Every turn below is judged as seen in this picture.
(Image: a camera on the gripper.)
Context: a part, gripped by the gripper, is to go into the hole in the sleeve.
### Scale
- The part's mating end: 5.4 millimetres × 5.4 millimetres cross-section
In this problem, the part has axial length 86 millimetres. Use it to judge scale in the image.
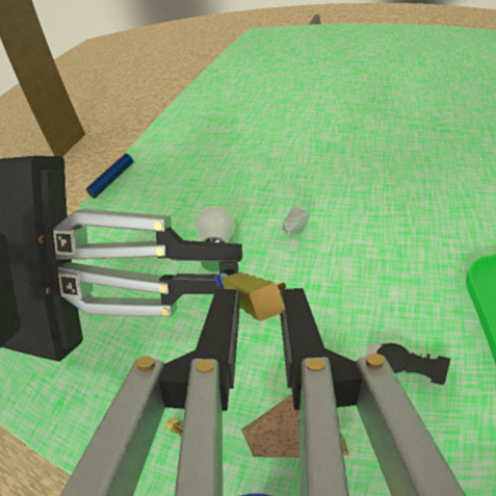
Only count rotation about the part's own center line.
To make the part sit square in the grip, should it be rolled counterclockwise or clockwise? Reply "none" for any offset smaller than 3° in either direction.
Clockwise

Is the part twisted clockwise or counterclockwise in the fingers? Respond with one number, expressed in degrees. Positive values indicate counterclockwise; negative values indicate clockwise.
18
